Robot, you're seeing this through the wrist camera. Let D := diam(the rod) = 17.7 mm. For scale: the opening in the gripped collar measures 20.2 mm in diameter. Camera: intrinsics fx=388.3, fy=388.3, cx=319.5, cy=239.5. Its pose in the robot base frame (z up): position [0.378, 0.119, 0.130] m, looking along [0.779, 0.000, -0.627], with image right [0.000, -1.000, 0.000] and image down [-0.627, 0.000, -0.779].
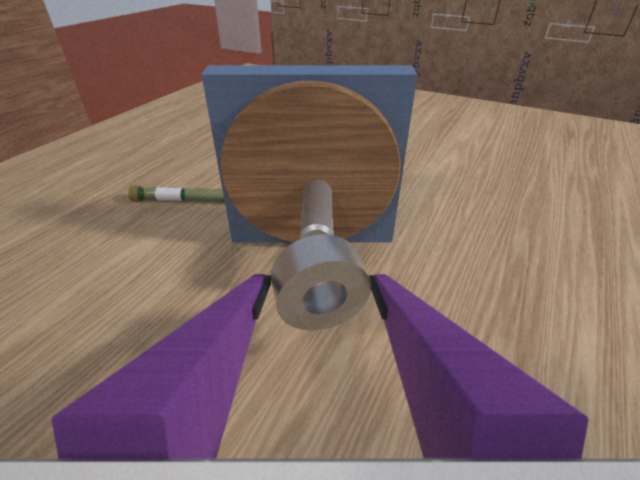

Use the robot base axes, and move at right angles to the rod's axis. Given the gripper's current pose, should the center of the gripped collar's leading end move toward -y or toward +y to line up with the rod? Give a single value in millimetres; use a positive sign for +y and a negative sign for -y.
-0.5
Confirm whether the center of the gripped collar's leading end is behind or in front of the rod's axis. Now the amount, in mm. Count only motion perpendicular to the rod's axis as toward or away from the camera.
2.9 mm in front
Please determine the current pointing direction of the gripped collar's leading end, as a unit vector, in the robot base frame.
[0.97, 0.24, 0.00]
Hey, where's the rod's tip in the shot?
(316,239)
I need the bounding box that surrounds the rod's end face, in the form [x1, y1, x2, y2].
[303, 229, 329, 249]
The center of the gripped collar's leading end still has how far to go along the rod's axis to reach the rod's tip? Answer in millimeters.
26.3 mm
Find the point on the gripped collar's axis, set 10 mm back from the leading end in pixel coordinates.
(320,285)
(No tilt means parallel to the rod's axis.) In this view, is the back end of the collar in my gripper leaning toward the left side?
No
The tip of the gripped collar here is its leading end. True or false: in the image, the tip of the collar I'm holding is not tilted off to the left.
False
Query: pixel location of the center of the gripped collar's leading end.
(315,270)
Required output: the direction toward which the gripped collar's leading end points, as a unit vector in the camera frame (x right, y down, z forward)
[-0.24, -0.61, 0.76]
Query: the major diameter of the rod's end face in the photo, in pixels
26
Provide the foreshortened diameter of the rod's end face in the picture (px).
20
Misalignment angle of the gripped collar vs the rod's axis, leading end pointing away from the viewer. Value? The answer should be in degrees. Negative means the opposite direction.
1
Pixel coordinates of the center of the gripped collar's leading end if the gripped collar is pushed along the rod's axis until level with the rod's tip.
(315,235)
